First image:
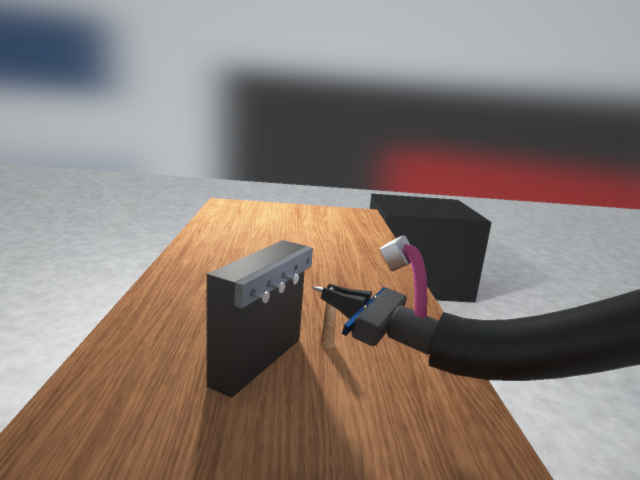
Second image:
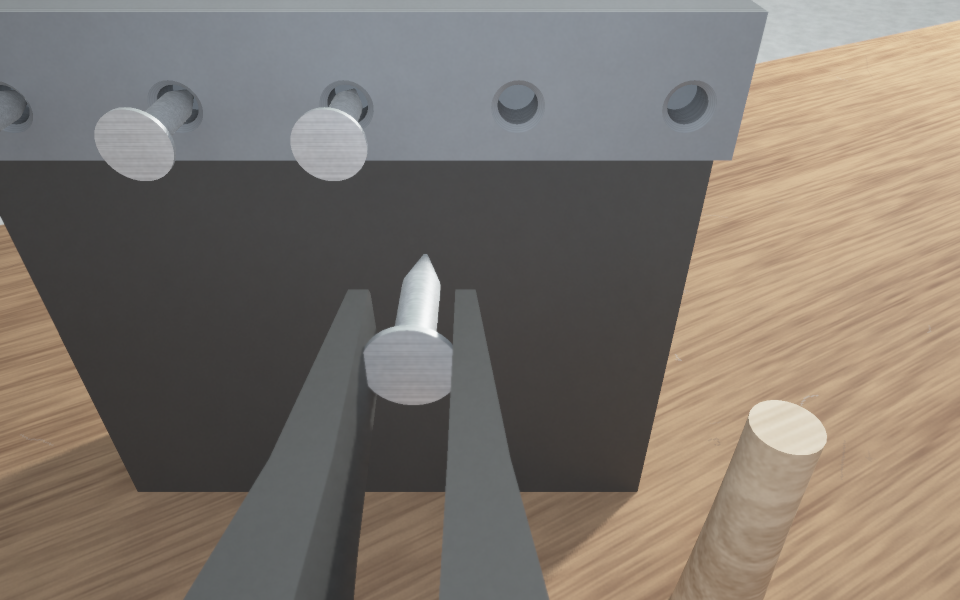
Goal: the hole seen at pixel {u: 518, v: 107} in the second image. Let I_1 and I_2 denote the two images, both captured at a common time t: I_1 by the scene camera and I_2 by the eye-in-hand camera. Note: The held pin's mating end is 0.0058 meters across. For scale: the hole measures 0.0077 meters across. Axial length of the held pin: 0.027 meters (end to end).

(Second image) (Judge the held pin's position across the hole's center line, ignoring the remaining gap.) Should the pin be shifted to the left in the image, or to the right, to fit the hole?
It should be shifted to the right.
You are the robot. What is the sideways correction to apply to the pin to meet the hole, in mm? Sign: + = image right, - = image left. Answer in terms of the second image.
+15.8 mm
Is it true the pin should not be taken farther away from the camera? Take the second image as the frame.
Yes
